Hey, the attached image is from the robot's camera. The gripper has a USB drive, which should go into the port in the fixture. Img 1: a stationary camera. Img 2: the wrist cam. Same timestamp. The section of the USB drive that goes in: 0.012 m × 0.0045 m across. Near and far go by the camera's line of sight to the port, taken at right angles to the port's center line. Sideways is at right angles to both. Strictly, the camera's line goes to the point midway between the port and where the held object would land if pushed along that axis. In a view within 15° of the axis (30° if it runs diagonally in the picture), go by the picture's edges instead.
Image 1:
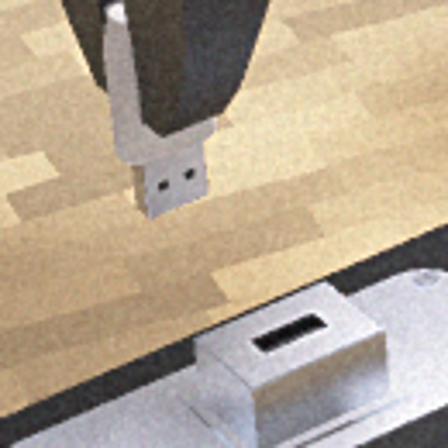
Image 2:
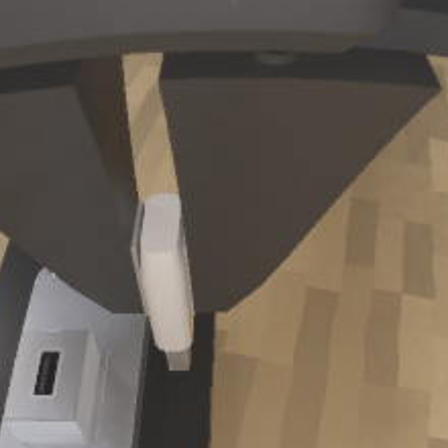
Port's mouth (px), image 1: [289, 333]
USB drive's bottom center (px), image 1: [172, 202]
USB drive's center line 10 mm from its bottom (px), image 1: [167, 152]
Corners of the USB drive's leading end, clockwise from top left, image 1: [135, 209], [196, 183], [210, 195], [149, 221]
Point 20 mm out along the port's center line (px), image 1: [279, 232]
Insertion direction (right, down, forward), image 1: [0.04, 0.88, 0.48]
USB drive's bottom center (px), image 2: [180, 348]
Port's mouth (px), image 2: [46, 372]
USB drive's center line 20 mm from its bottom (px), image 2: [171, 292]
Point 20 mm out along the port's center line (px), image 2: [21, 325]
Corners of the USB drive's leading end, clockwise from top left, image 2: [172, 326], [192, 326], [189, 371], [169, 371]
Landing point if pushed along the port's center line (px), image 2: [184, 368]
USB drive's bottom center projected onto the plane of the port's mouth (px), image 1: [177, 245]

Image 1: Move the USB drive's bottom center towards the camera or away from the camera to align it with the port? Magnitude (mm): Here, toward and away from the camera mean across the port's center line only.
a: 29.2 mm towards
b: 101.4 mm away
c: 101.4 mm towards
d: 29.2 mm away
a

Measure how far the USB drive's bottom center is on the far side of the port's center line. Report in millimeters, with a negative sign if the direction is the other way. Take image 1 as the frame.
29.2

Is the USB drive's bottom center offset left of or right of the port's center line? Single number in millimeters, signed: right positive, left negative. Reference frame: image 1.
-16.9

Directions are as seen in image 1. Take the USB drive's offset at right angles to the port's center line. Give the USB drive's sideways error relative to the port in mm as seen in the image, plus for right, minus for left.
-16.9 mm
